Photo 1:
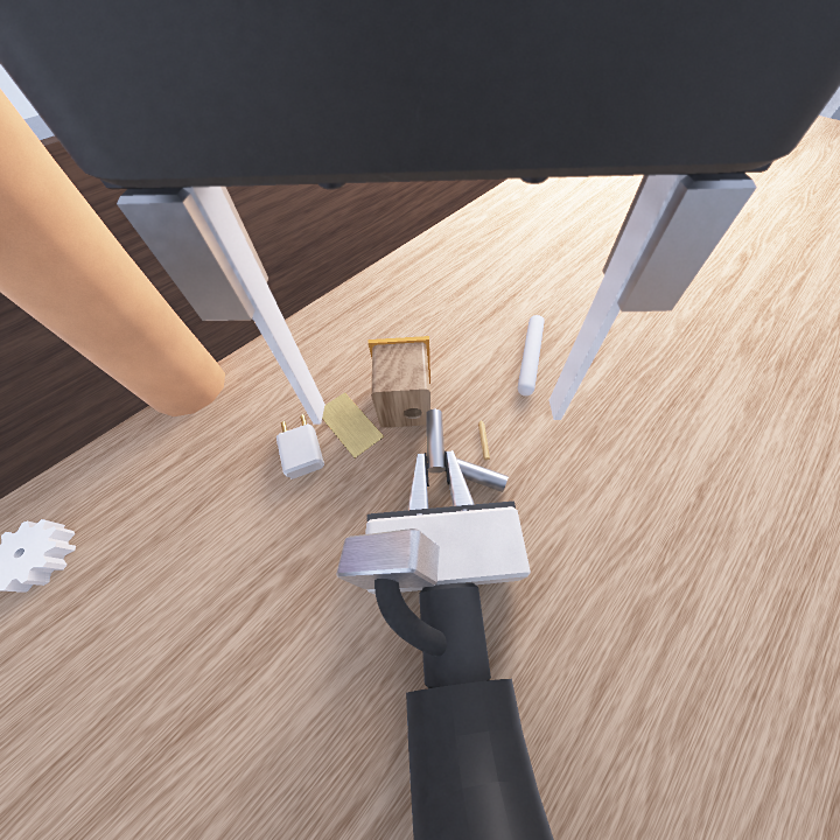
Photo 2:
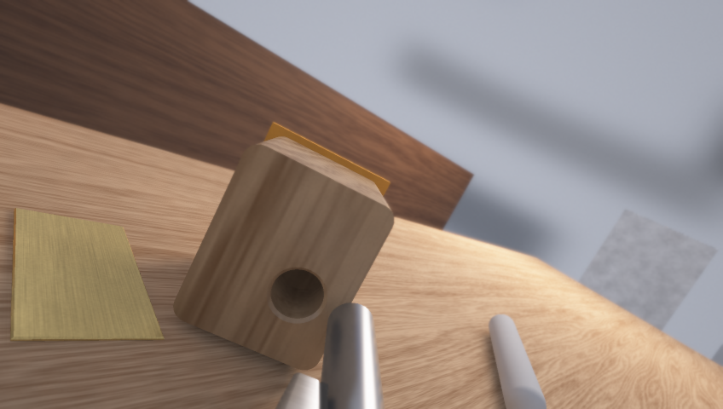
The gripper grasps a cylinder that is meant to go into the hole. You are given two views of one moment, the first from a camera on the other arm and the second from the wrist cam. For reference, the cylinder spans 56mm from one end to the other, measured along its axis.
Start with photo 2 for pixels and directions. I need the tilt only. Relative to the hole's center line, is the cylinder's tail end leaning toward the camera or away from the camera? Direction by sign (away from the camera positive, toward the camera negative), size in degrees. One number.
-1
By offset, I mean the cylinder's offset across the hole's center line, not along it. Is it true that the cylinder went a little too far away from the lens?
Yes
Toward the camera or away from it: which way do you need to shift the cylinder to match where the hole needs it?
Toward
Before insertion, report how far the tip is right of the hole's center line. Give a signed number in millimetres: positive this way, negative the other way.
17.6
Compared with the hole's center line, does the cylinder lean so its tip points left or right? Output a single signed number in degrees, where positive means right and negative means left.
2
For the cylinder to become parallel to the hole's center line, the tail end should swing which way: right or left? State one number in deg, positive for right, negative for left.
2
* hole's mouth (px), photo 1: (413, 413)
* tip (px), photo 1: (434, 413)
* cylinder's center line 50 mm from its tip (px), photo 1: (436, 463)
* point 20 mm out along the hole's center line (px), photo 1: (414, 432)
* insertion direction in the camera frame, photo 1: [-0.07, -0.86, 0.51]
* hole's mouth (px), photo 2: (297, 295)
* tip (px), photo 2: (350, 324)
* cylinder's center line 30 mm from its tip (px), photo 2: (351, 382)
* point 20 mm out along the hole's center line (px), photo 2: (290, 327)
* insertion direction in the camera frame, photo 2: [-0.06, -0.21, 0.98]
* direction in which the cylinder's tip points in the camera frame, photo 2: [-0.03, -0.19, 0.98]
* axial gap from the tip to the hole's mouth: 0.5 mm
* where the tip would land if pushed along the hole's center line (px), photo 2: (350, 323)
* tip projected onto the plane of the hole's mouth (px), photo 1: (434, 413)
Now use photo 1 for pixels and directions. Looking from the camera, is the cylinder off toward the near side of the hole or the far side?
Far side
